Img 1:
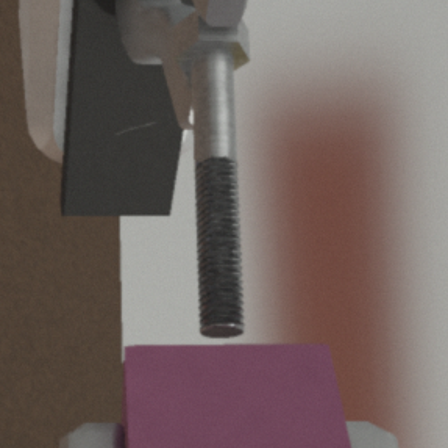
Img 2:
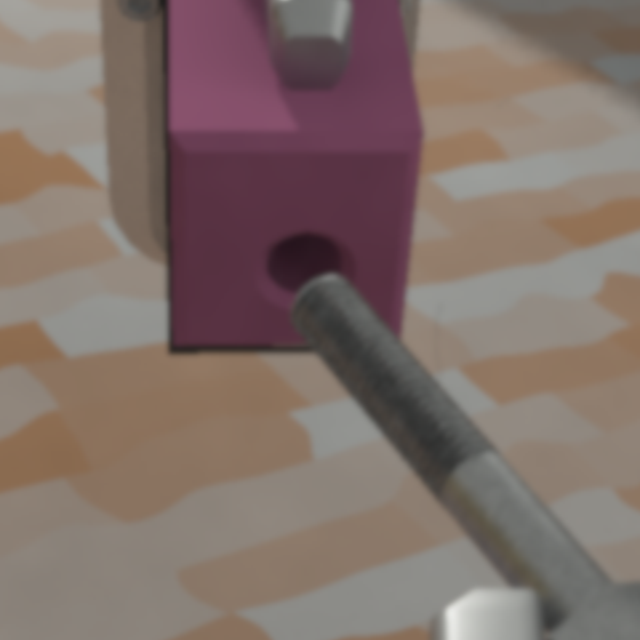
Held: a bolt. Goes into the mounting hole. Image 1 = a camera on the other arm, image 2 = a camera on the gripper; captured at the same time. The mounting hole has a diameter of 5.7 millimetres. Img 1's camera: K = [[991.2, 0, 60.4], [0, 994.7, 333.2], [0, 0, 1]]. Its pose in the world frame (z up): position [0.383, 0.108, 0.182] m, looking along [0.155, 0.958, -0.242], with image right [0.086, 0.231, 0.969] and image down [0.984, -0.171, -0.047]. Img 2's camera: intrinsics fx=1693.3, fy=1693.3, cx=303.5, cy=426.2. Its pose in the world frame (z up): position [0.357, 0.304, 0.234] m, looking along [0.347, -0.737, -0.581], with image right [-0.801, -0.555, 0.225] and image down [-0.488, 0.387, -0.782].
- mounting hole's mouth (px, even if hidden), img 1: (199,387)
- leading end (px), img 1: (222,332)
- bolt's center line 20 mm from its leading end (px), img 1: (215,161)
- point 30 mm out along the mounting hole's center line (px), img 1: (179,194)
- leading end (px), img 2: (319,302)
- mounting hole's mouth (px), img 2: (305,272)
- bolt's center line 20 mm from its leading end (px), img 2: (478,488)
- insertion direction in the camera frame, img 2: [-0.06, -0.70, 0.71]
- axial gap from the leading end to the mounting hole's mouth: 7 mm
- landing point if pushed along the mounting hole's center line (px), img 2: (313,240)
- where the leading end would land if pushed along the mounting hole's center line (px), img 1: (228,384)
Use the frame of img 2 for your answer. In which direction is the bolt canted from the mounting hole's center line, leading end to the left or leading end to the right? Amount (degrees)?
25° left
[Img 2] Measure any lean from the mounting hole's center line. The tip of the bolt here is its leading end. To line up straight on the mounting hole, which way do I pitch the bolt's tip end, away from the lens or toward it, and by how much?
Away from the lens, 3°
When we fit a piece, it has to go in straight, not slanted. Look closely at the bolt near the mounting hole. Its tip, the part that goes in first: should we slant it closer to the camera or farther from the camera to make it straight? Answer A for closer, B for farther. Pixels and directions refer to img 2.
B
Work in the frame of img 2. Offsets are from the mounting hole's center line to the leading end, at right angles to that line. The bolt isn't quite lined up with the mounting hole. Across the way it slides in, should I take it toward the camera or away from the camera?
away
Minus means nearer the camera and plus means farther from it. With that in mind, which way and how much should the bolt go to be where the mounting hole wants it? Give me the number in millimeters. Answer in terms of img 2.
+3 mm
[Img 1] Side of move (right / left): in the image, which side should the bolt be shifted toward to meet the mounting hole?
Left
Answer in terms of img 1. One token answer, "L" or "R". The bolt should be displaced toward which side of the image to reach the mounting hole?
L
